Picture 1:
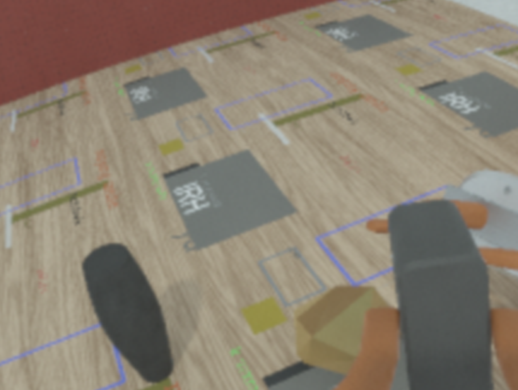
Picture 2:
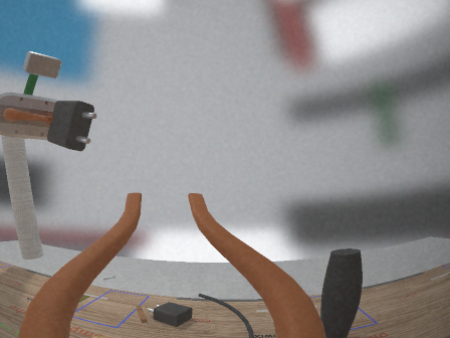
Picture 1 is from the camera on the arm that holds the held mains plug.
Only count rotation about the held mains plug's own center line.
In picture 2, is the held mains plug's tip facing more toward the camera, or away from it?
toward
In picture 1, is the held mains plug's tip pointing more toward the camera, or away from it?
away
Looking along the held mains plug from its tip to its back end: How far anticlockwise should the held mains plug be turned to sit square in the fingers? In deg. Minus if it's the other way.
7
